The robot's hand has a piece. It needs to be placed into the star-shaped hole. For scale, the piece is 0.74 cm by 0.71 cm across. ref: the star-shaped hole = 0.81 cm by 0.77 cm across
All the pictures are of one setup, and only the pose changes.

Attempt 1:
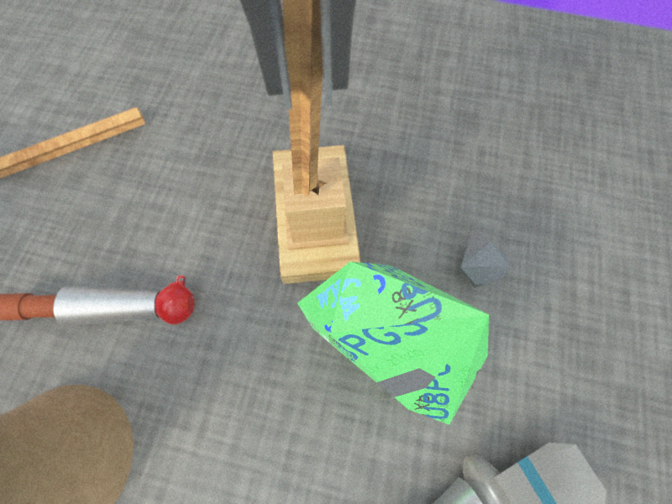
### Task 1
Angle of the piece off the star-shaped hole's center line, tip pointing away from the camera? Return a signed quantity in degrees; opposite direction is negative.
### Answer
+1.5

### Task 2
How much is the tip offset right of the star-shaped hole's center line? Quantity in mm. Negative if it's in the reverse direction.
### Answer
-3.0

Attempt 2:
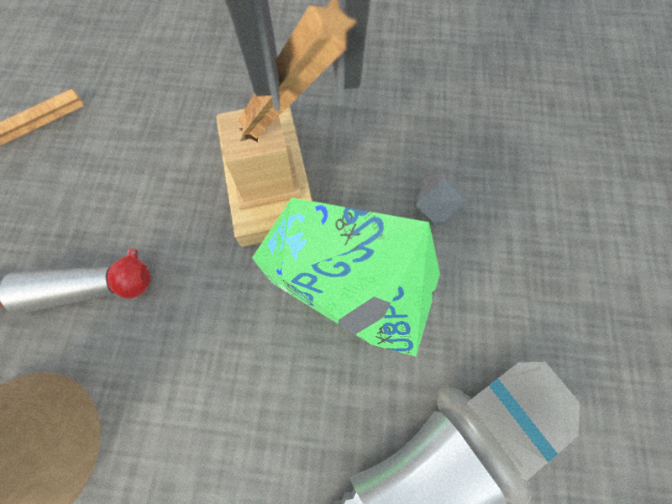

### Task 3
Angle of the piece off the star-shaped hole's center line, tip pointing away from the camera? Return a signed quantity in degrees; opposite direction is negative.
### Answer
+30.5

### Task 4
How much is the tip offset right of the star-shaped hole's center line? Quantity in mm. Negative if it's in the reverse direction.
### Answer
0.0

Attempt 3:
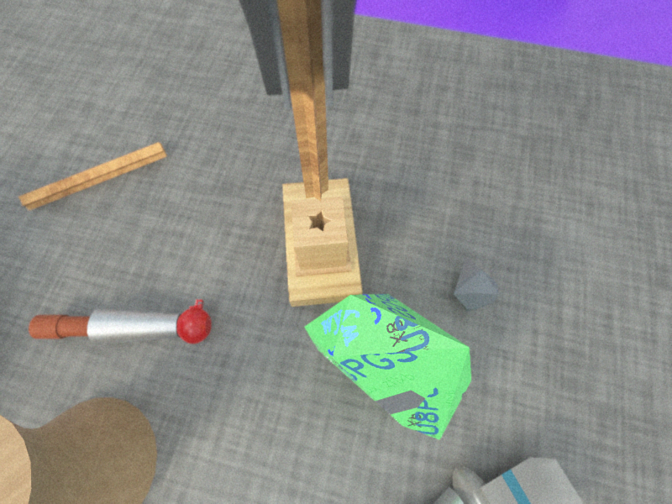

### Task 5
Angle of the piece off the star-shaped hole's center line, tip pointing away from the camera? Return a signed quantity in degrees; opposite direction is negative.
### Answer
0.0

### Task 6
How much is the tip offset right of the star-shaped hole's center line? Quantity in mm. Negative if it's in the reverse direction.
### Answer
0.0

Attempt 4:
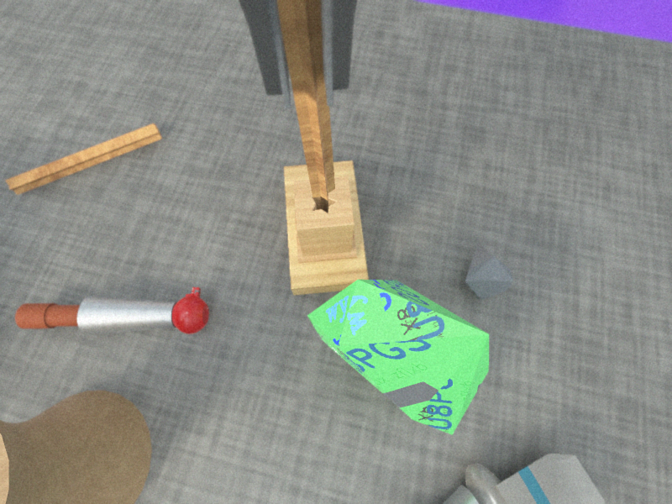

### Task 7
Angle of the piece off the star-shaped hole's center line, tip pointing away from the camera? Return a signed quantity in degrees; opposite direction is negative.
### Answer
-0.4

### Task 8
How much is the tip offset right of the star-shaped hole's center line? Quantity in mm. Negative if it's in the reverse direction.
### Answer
+0.1

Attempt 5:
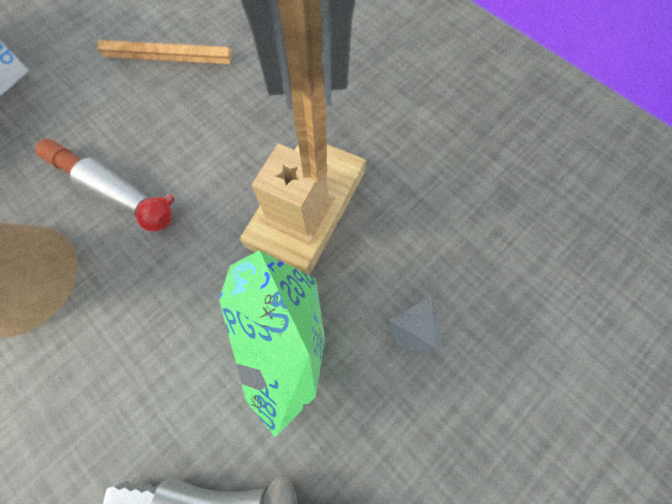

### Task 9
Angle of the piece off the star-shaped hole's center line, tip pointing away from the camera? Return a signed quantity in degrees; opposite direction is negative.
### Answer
+7.3

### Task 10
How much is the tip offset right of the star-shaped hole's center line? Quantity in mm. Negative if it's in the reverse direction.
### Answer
+8.2

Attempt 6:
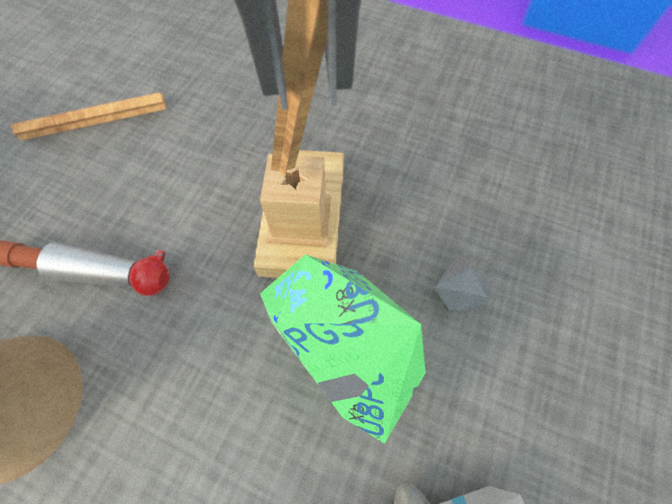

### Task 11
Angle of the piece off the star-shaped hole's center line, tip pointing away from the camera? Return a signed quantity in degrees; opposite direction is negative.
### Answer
+15.7

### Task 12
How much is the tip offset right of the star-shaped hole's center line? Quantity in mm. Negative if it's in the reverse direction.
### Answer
-2.6

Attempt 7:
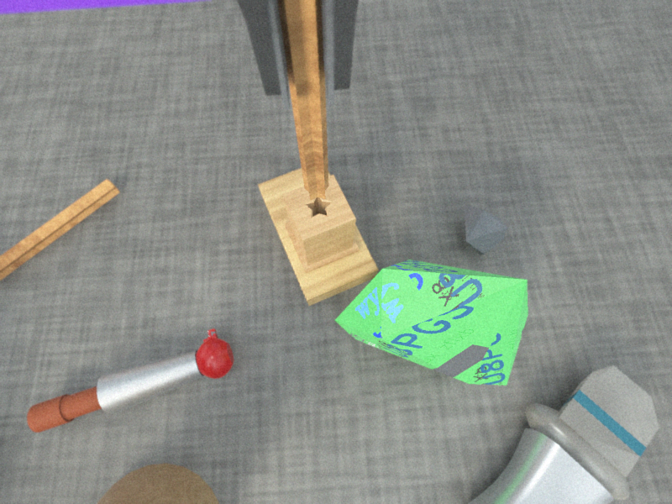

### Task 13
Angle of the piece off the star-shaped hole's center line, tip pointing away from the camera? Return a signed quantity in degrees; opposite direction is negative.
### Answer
-0.6

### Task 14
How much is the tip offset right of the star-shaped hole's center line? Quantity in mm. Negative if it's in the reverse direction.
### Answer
-0.1

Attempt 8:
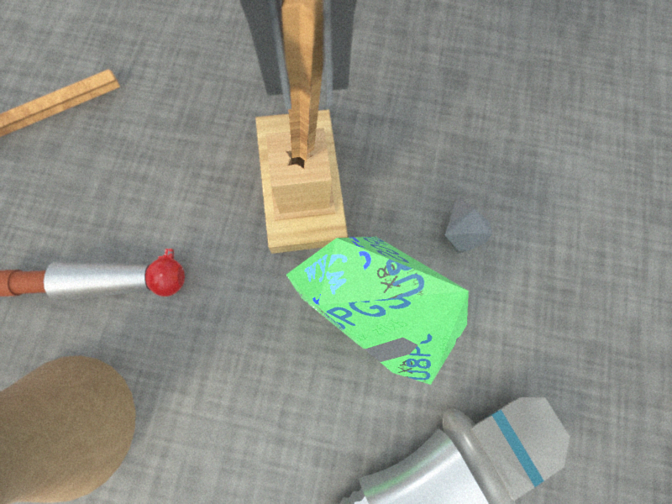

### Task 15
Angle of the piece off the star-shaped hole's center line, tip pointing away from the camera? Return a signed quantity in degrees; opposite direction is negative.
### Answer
+9.6

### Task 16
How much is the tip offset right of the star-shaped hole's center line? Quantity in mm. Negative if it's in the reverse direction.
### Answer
+1.3
